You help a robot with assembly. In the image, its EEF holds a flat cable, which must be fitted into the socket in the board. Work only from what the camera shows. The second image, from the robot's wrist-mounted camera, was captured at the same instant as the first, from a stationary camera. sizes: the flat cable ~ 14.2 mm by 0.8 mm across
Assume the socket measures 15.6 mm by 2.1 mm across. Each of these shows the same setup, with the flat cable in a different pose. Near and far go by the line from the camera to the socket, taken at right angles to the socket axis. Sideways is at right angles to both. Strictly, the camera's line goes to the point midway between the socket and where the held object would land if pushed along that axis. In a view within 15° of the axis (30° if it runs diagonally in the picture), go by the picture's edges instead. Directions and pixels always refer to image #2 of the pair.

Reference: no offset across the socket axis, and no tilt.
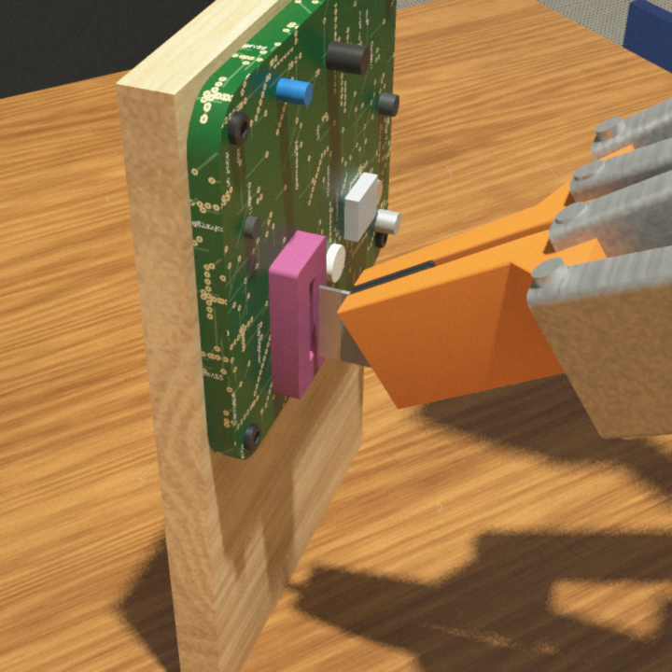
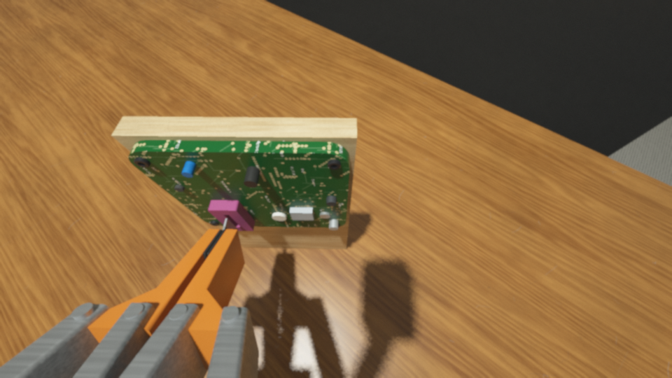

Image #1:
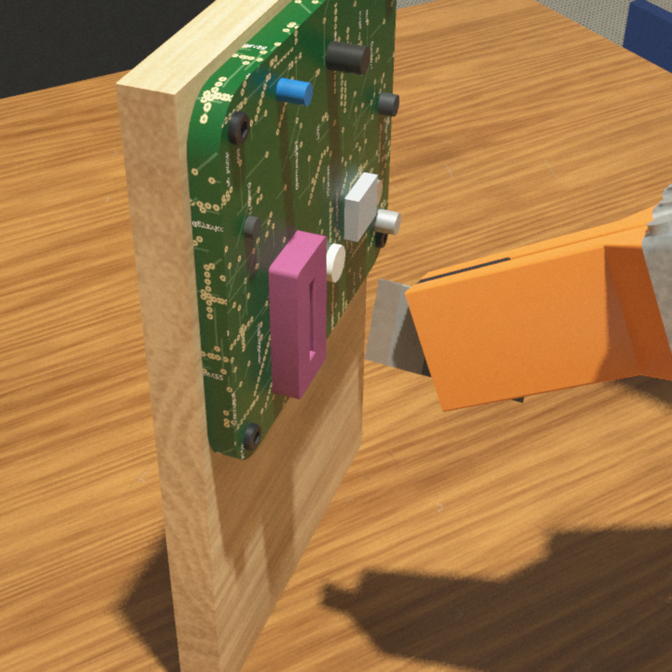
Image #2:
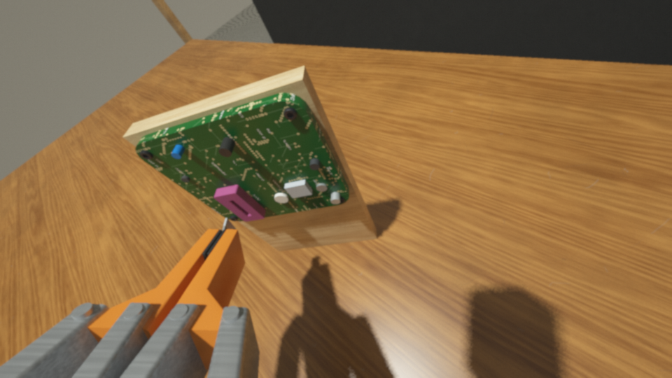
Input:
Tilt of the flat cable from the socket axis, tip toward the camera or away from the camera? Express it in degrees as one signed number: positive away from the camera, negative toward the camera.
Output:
-2
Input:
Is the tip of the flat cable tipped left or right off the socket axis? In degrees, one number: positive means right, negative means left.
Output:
-2
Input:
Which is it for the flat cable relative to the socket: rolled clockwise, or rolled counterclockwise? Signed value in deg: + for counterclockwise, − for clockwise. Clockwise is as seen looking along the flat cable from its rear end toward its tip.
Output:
-18
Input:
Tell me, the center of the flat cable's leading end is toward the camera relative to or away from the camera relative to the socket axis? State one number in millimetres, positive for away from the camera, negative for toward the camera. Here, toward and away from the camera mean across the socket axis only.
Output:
-2.1
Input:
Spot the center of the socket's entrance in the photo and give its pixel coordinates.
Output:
(240, 208)
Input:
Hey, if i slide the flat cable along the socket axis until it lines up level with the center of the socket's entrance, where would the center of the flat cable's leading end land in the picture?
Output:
(237, 205)

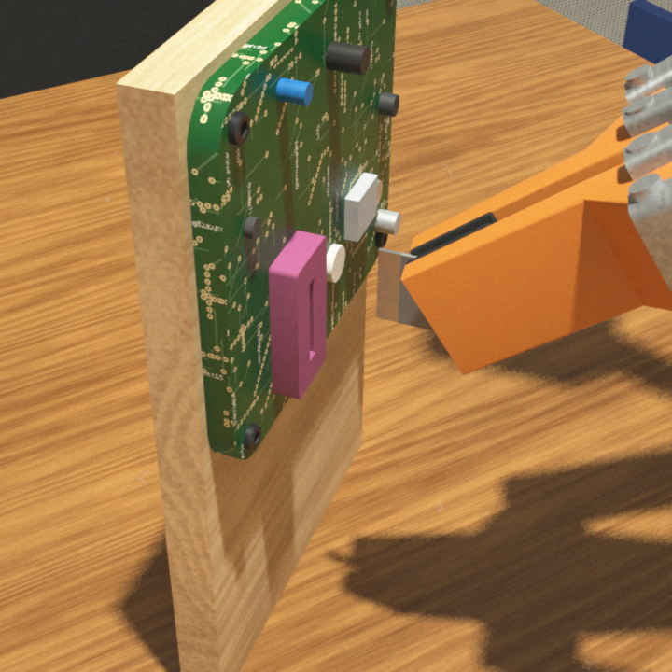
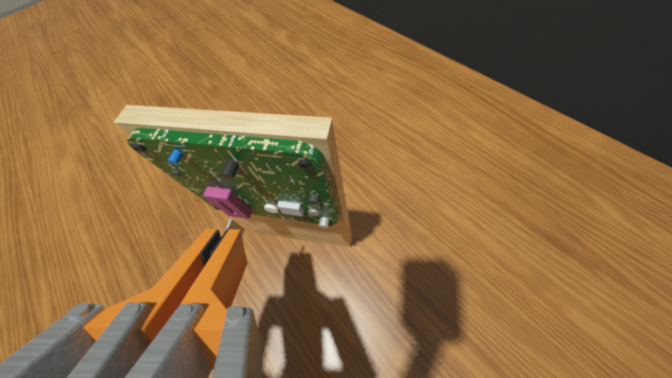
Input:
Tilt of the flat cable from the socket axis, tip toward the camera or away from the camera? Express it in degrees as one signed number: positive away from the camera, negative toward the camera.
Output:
0
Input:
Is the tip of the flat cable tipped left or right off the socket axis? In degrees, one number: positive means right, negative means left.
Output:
0
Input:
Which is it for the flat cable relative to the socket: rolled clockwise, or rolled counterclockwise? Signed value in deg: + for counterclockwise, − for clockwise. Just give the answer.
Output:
0
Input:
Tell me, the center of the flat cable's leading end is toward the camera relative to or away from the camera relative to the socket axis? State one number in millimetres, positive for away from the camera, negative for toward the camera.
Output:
-8.0
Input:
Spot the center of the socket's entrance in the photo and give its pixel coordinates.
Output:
(228, 208)
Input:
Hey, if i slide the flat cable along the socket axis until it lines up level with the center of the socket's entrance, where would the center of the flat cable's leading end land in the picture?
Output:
(243, 208)
